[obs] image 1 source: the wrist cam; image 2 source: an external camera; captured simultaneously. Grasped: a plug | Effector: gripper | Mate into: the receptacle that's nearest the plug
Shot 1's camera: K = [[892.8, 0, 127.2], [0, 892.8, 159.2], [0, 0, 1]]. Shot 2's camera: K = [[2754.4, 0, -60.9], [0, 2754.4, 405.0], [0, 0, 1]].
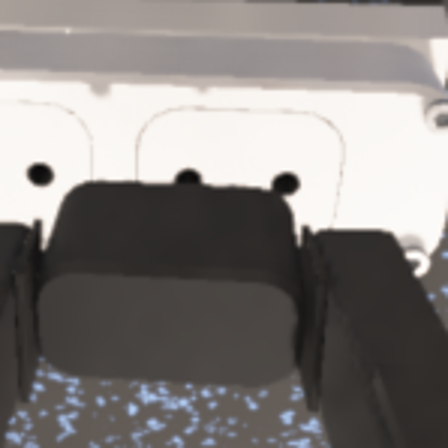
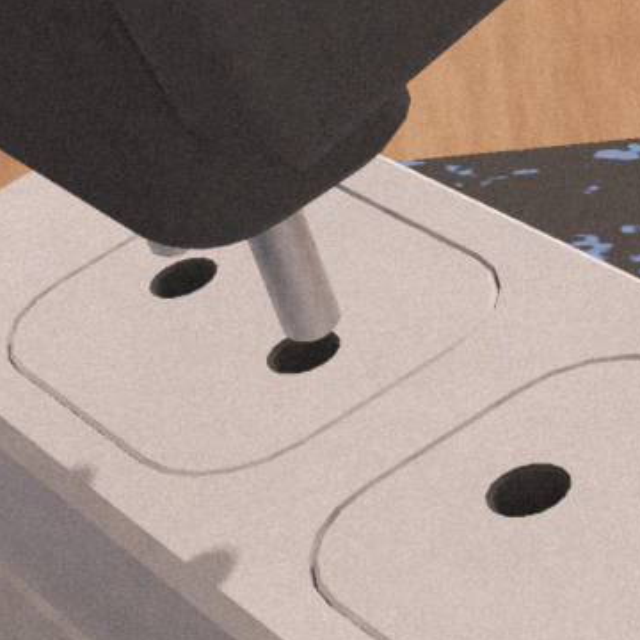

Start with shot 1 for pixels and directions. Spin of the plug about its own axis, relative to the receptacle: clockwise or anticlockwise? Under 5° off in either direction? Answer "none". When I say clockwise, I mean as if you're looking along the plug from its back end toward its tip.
none
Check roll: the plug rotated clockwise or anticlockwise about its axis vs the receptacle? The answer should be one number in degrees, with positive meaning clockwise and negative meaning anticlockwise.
-1.1
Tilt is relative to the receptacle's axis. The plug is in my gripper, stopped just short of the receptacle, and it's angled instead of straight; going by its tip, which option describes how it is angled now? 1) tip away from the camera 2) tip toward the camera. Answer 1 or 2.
1
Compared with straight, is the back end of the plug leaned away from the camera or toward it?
Toward the camera
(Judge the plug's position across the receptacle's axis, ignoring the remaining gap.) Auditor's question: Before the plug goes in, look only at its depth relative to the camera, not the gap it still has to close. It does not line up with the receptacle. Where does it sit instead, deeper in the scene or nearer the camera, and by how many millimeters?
Nearer the camera, 4.3 mm
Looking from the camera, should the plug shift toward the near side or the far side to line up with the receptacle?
Far side
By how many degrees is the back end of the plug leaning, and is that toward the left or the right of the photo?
2.1°, toward the left.
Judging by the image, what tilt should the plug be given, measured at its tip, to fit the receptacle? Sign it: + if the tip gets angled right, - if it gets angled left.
-2.1°
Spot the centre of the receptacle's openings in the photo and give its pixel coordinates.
(237, 182)
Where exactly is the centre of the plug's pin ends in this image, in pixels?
(179, 189)
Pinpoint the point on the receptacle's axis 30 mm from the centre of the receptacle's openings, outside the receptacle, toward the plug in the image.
(245, 275)
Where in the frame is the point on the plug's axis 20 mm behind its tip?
(174, 249)
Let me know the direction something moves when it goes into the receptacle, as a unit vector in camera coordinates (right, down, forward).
[0.06, -0.50, 0.87]
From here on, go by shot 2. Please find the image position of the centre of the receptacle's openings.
(241, 313)
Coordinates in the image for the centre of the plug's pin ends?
(243, 283)
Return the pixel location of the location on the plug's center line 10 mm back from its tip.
(201, 176)
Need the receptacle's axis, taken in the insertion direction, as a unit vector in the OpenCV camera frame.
[0.36, 0.79, 0.49]
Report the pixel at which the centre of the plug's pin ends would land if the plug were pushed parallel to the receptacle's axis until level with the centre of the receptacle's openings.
(279, 381)
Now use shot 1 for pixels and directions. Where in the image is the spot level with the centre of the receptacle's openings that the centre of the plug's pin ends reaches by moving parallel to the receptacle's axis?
(180, 165)
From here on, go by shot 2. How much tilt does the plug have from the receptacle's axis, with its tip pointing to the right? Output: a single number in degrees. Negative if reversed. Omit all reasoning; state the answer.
+1.2
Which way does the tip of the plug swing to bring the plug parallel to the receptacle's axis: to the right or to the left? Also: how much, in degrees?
1.2° left
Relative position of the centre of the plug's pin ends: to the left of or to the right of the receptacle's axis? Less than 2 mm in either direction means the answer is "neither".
neither
